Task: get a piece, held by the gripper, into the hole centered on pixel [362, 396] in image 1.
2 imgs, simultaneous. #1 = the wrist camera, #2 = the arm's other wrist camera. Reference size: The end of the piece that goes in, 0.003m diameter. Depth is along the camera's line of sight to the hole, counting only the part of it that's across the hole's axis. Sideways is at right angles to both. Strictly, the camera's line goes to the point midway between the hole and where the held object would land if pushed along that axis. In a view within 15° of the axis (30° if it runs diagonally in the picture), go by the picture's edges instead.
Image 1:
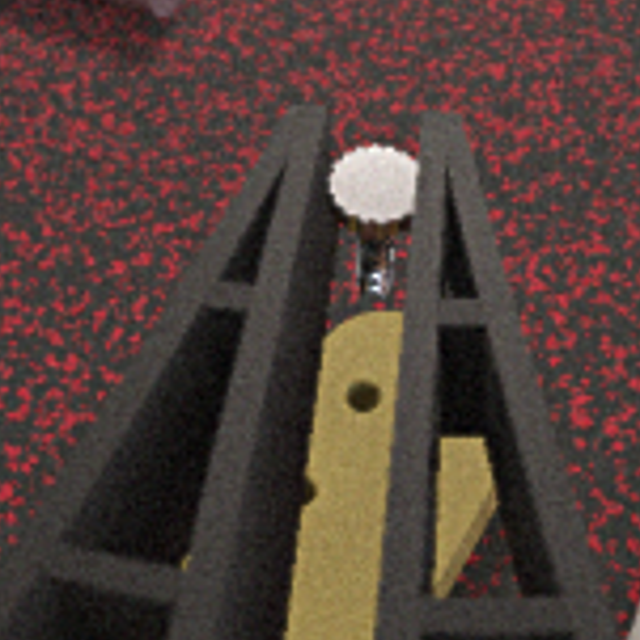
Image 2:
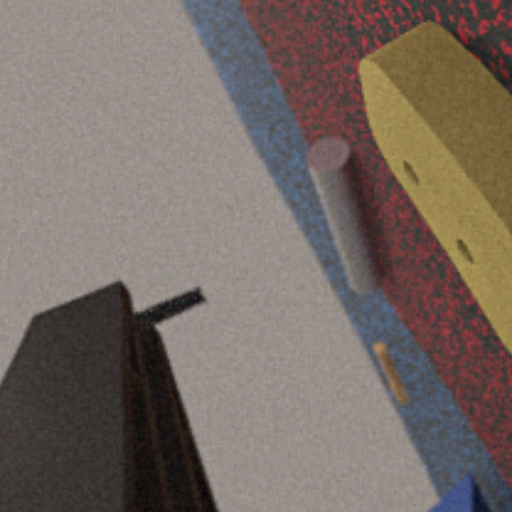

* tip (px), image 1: (373, 284)
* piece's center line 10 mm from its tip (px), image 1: (376, 226)
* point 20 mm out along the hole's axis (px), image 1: (347, 308)
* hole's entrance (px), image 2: (411, 175)
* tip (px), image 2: (203, 293)
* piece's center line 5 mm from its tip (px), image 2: (168, 308)
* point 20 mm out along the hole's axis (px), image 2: (292, 243)
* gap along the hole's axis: 33.4 mm
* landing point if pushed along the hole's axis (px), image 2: (425, 173)
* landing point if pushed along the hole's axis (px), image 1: (393, 441)
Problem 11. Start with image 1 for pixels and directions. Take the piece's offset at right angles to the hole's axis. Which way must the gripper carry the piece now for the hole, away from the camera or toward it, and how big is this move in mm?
Away from the camera, 6.6 mm.
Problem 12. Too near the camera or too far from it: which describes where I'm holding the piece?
Too near the camera.
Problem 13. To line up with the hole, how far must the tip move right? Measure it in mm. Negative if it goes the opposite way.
-2.6
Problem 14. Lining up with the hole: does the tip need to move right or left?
left
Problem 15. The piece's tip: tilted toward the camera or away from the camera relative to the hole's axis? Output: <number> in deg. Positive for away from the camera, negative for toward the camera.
+6
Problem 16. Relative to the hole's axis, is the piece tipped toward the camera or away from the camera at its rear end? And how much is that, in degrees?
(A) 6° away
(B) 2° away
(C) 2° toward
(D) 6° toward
D
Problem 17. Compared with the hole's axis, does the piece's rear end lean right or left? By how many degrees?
right, 4°
